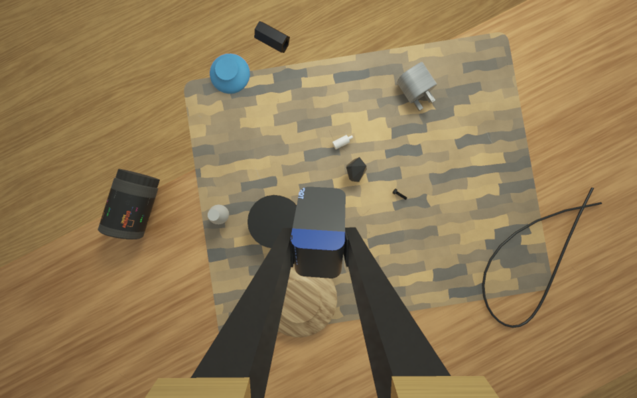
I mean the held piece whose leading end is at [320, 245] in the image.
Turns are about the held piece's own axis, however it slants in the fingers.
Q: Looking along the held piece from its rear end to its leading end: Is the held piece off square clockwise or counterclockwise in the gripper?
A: Clockwise
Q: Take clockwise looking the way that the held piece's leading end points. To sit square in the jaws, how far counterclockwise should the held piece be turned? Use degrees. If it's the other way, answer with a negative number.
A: +5
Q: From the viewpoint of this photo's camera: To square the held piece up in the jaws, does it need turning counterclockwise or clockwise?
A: Counterclockwise
